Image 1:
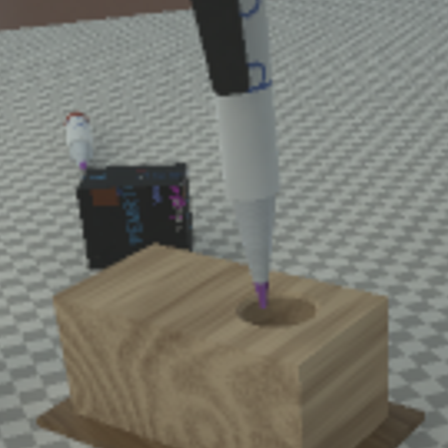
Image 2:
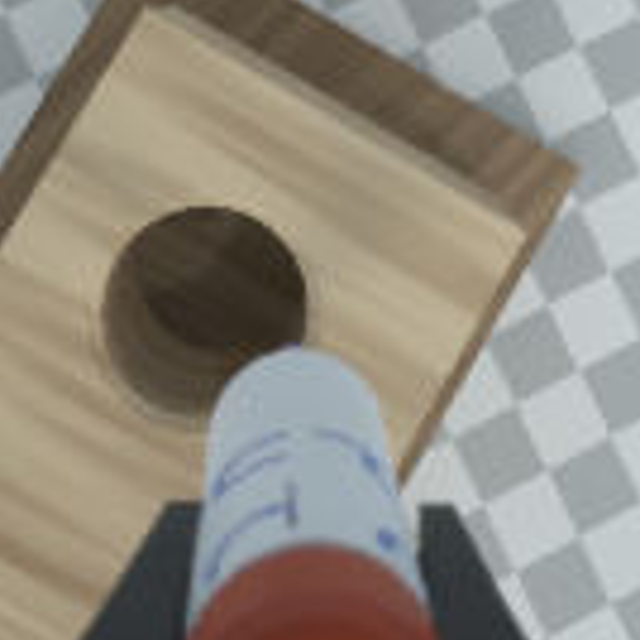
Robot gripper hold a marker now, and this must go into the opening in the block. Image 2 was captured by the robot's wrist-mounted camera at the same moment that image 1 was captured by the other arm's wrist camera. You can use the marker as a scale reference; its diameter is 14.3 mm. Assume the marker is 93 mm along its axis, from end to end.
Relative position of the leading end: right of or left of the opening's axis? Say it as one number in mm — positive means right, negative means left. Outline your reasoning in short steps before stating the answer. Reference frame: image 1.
Leading end at (263,307), opening at (278,308)
Gap along the axis ≈ 4.6 mm
Pushed straight in, it lands at (264,322)
Its miss has a component of 15.0 px left
Scale that way ≈ 3.59 px/mm
Offset = 15.0 / 3.59 = 4.2 mm
So: -4.2
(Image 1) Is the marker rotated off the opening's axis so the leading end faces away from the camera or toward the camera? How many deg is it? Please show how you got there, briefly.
If it were straight, the marker would be seen about 65° from end-on
It's seen about 63° from end-on
Its rear end leans 65 - 63 = 2° toward the camera, so its leading end points away from the camera
So: Away, 2 degrees
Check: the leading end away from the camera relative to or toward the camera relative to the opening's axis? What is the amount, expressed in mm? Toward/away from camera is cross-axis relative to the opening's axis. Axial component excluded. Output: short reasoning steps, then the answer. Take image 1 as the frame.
Leading end at (263,307), opening at (278,308)
Gap along the axis ≈ 4.6 mm
Pushed straight in, it lands at (264,322)
Its miss has a component of 13.4 px toward the camera
Scale that way ≈ 1.55 px/mm
Offset = 13.4 / 1.55 = 8.6 mm
So: Toward, 8.6 mm
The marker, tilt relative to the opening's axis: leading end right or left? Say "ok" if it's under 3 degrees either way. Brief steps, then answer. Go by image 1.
Leading end at (263,307)
50 mm back along its center line: (246,123)
If it were straight, that would be at (251,121)
The difference has a component of 4.7 px left
At about 4.09 px/mm, that's 4.7 / 4.09 = 1.1 mm
Its rear end leans asin(1.1 / 50) = 1° that way, so its leading end points right
So: ok
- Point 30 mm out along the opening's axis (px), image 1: (272,205)
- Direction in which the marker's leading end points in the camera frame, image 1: [0.06, 0.82, 0.56]
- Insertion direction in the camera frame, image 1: [0.04, 0.84, 0.54]
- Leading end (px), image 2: (290,352)
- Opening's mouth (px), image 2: (204,312)
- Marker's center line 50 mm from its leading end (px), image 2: (299,497)
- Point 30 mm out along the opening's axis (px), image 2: (180,372)
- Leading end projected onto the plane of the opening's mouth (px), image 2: (291,343)
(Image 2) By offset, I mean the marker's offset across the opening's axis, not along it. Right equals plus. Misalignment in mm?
9.0 mm
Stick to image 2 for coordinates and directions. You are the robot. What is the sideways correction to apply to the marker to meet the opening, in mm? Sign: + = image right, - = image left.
-9.0 mm
